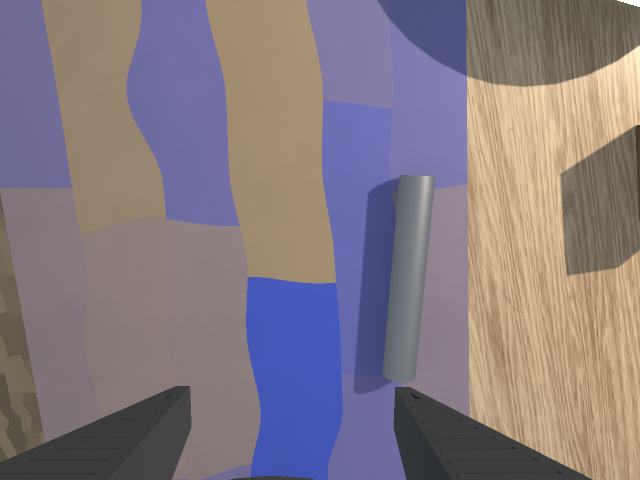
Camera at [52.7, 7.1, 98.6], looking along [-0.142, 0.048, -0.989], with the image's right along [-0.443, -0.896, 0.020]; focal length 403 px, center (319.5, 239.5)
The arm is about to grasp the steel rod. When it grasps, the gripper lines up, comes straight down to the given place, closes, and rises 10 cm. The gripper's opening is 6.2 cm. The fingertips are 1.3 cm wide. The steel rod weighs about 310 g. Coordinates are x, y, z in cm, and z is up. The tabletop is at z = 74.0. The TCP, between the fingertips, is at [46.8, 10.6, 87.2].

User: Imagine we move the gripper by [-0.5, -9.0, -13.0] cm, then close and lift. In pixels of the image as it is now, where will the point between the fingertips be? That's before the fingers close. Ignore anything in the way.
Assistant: [436, 234]

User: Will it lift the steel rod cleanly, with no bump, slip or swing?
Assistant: Yes.
